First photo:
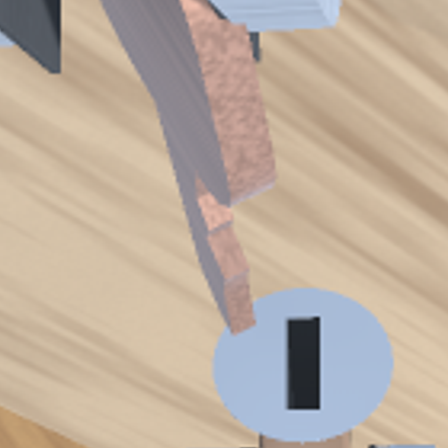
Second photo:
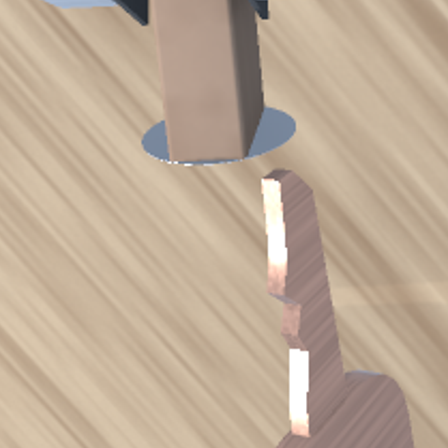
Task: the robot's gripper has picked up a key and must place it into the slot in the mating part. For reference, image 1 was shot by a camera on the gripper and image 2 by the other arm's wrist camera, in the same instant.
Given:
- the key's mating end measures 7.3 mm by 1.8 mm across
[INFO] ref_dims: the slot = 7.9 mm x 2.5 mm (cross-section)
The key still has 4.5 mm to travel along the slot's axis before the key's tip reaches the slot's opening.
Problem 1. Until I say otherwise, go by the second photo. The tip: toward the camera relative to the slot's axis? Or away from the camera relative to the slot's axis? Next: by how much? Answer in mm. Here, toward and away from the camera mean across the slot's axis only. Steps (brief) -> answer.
The second photo: tip at [276, 174], slot at [219, 132]
The first photo: tip at [238, 319], slot at [302, 362]
Let g be the gap along the axis, d the offset away from the second photo's camera, and s the offset to the right in the second photo
s ≈ 4.6 mm
In the second photo it looks 4.2 mm out along the axis: 0.93 g - 0.37 d + 0.01 s = 4.2
In the first photo it looks 3.4 mm out along the axis: 0.54 g + 0.82 d + 0.2 s = 3.4
Solving: g = 4.5 mm, d = 0.1 mm
Answer: 0.1 mm away
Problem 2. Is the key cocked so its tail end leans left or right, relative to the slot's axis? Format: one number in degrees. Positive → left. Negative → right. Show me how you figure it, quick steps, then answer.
Tip at [276, 174]
20 mm back along its center line: [313, 374]
If it were straight, that would be at [295, 374]
The difference has a component of 17.4 px right
At about 10.9 px/mm, that's 17.4 / 10.9 = 1.6 mm
Its tail end leans asin(1.6 / 20) = 5° that way, so its tip points left
Answer: -5
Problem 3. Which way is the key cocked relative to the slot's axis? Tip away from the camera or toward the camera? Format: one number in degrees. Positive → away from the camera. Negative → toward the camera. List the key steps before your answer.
Tip at [276, 174]
20 mm back along its center line: [313, 374]
If it were straight, that would be at [295, 374]
The difference has a component of 2.7 px toward the camera
At about 6.1 px/mm, that's 2.7 / 6.1 = 0.4 mm
Its tail end leans asin(0.4 / 20) = 1° that way, so its tip points away from the camera
Answer: 1
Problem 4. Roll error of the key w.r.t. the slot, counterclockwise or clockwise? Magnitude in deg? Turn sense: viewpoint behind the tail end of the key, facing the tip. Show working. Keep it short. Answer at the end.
Across its tip, its midline runs from [268, 173] to [285, 175]
Matched to the slot, that would run from [266, 175] to [287, 173]
So it's rolled about 26° counterclockwise
Answer: 26° counterclockwise
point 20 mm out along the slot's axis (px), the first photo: [291, 195]
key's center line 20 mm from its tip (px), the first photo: [193, 145]
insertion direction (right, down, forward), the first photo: [0.02, 0.67, 0.75]
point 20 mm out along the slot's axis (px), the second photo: [241, 338]
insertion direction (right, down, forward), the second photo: [-0.06, -0.95, -0.29]
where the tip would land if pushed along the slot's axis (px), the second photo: [272, 126]
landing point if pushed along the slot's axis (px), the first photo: [242, 353]
